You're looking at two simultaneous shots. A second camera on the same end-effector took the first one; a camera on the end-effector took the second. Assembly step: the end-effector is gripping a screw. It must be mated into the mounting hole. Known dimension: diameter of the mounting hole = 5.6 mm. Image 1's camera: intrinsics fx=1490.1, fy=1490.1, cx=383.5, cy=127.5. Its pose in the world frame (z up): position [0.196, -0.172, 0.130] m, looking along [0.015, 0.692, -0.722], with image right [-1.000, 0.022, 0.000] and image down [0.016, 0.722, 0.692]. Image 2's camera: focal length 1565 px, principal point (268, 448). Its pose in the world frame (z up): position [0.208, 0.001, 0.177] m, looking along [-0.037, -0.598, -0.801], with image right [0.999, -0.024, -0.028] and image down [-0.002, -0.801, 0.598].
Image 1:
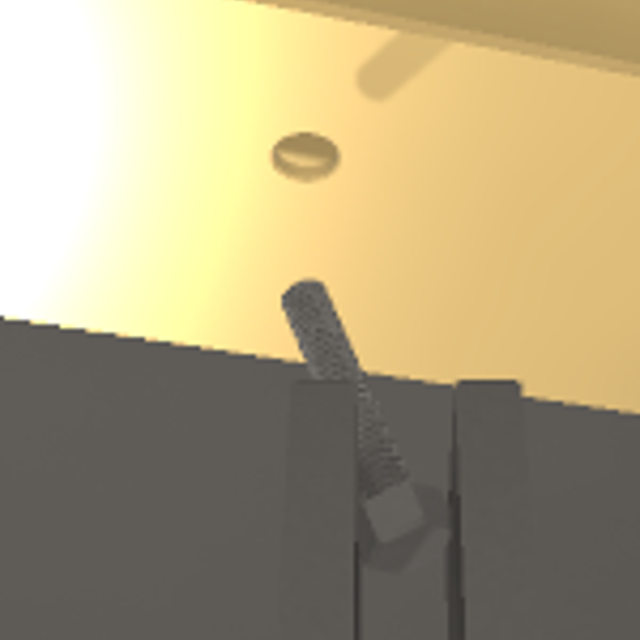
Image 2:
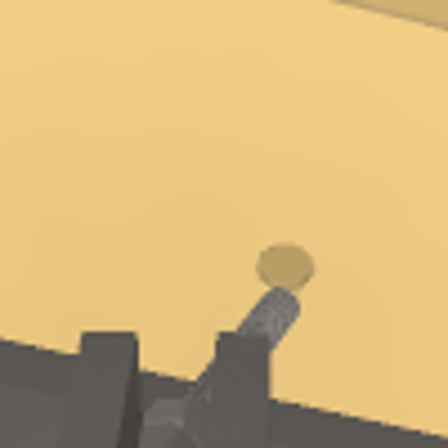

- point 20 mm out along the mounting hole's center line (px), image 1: (296, 341)
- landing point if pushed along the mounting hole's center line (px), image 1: (308, 185)
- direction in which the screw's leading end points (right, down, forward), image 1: [-0.35, -0.65, 0.68]
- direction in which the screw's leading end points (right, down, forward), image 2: [0.38, -0.55, 0.74]
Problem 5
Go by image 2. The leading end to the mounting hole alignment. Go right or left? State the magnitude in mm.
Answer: right, 0.2 mm
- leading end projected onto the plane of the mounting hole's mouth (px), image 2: (284, 239)
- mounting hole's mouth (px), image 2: (285, 269)
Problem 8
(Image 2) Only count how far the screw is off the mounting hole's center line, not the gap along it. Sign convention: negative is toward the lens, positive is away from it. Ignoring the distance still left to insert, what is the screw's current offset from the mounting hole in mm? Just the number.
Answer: -3.5
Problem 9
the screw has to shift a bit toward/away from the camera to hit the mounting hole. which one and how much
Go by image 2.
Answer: away, 3.5 mm
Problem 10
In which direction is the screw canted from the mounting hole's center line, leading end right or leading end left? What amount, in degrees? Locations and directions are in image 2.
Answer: right, 20 deg
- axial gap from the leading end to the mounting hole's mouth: 12.4 mm
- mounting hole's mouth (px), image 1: (306, 158)
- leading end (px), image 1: (302, 294)
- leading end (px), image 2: (282, 304)
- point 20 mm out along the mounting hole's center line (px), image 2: (280, 379)
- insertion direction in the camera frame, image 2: [0.03, -0.60, 0.80]
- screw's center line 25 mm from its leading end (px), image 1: (412, 548)
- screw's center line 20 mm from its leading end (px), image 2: (195, 418)
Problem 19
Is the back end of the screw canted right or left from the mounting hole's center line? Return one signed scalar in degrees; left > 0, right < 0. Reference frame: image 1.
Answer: -20
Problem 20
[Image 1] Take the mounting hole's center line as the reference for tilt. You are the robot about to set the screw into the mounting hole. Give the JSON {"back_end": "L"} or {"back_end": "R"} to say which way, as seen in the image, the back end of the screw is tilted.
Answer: {"back_end": "R"}
